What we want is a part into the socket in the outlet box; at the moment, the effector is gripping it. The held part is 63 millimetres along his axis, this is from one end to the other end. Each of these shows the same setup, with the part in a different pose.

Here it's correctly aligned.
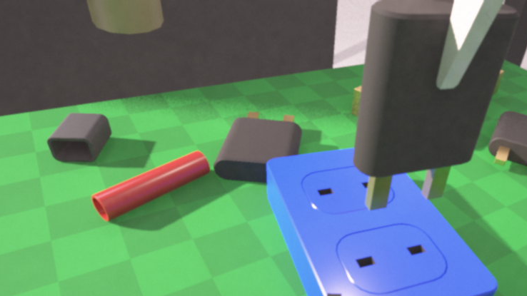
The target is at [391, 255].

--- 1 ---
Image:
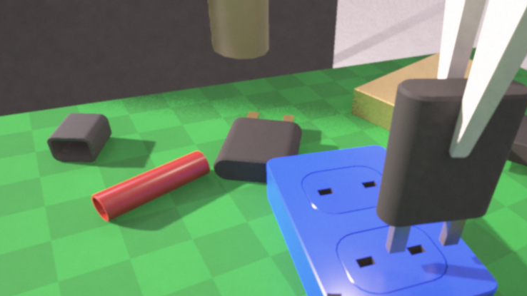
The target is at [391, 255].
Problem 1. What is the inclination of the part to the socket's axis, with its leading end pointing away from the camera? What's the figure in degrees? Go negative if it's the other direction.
-1
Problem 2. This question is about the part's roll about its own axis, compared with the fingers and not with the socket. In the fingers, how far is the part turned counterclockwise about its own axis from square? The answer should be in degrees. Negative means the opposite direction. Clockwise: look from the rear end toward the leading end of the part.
9

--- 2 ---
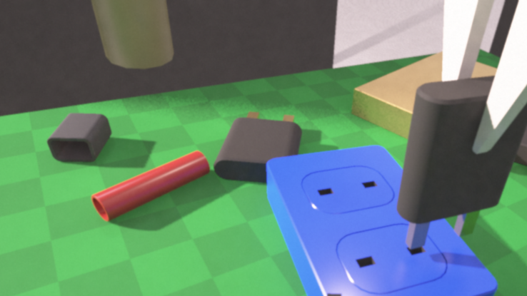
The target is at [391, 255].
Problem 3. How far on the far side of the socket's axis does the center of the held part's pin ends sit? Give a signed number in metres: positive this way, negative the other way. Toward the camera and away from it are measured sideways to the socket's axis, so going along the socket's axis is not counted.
0.012
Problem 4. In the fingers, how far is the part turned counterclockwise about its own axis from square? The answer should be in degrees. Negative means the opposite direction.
-4

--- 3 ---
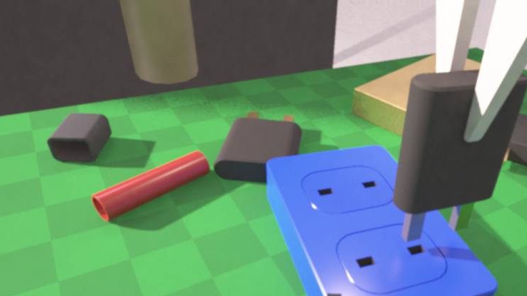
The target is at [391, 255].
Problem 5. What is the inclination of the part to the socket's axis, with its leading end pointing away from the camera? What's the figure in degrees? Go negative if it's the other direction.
-3
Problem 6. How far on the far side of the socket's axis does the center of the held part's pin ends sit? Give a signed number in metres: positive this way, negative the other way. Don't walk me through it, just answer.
0.014
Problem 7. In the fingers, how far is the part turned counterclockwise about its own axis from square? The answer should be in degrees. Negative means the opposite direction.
0

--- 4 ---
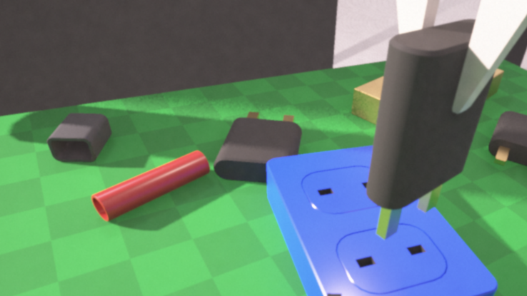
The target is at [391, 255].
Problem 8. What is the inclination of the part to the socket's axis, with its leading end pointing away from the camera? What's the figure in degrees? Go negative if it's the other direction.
0
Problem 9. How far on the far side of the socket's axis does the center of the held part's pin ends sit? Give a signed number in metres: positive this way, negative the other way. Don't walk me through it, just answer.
-0.004
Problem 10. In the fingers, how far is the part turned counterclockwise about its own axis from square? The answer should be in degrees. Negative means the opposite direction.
-1

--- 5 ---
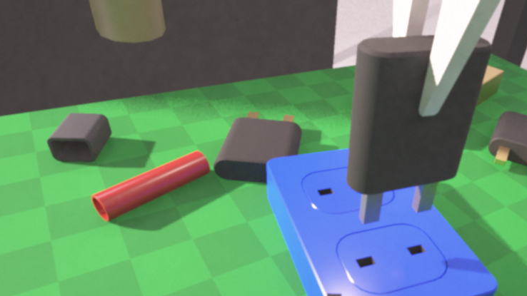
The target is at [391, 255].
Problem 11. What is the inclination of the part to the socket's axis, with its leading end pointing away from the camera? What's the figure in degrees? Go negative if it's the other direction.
0
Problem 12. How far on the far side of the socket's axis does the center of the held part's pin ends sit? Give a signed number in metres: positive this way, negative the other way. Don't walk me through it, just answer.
0.005
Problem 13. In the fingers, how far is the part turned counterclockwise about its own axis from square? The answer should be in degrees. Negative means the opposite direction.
0

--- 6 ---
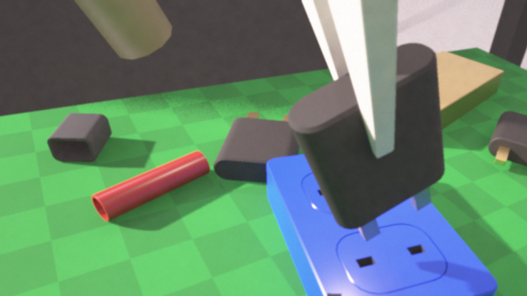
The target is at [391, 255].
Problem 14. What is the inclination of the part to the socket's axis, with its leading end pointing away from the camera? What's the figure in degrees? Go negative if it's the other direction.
20
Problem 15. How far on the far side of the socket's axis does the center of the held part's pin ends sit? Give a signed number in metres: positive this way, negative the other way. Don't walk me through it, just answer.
0.003
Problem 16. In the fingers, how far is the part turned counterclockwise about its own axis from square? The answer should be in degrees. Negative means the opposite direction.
5
